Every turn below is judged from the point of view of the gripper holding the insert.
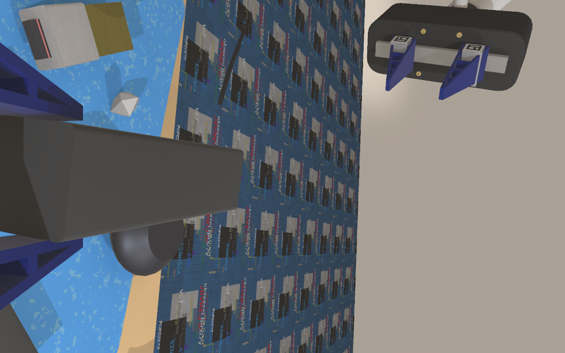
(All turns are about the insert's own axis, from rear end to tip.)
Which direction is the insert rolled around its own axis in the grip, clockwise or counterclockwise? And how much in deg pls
7.2 degrees clockwise

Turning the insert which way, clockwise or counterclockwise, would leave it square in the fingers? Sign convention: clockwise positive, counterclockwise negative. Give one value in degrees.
-7.2
